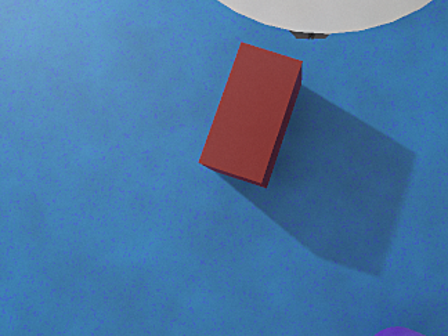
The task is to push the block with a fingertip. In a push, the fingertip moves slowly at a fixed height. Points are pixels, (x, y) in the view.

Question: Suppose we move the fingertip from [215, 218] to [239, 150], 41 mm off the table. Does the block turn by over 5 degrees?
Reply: No.
